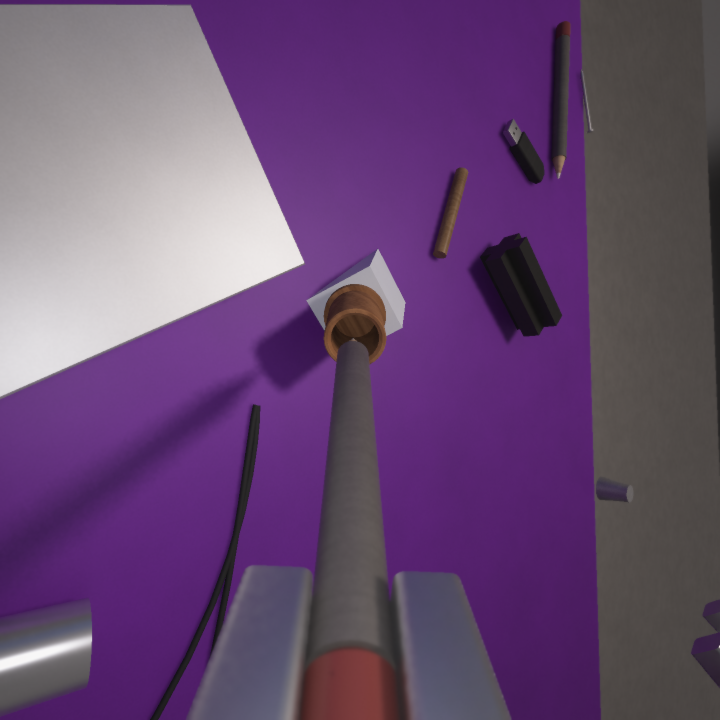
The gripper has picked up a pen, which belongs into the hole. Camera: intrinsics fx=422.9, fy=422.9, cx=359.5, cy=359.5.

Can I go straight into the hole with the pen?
Yes. It's lined up and straight, so push it straight in.
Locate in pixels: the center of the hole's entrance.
(355, 339)
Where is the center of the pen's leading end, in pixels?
(353, 339)
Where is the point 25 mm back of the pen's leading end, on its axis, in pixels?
(352, 366)
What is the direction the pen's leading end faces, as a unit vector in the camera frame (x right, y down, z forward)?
[-0.01, -0.37, 0.93]
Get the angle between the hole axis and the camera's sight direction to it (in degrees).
19.2
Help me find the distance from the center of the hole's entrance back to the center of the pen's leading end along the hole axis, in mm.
3.9
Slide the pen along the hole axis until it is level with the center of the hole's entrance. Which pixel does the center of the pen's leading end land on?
(353, 336)
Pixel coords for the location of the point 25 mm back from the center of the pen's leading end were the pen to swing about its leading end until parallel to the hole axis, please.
(352, 366)
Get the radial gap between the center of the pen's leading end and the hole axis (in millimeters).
1.5
